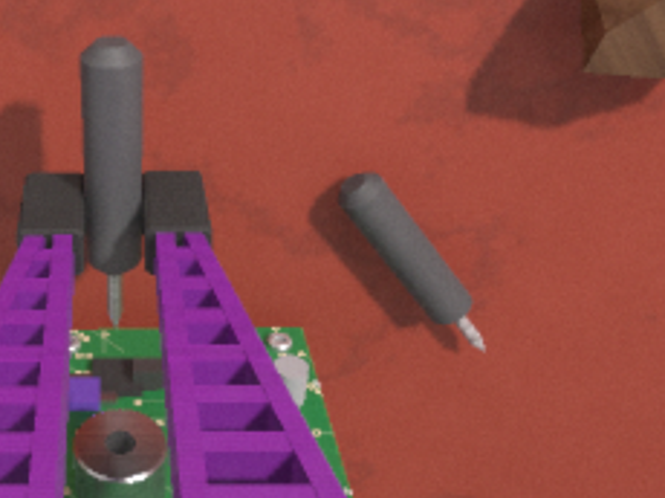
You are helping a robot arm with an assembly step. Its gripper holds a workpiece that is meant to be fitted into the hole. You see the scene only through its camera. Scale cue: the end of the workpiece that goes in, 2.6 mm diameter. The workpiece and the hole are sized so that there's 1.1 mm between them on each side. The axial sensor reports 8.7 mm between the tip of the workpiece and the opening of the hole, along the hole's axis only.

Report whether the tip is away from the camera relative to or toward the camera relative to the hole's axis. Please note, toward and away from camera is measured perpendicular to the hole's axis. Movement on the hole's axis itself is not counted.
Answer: Away

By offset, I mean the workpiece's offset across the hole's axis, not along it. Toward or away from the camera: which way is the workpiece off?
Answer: Away from the camera

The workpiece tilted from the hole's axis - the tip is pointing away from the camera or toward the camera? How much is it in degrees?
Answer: 0°

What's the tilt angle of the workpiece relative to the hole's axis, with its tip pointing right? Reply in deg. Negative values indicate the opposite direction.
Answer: 0

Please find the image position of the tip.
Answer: x=115, y=327

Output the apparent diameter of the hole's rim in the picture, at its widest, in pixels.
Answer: 31 px

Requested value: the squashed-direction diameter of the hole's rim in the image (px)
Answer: 24 px

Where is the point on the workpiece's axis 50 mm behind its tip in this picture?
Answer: x=110, y=42

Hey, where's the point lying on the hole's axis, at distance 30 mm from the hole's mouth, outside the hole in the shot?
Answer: x=118, y=288

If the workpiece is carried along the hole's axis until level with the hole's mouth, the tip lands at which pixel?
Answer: x=115, y=366

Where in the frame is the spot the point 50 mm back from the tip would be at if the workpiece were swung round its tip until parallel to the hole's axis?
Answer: x=111, y=42
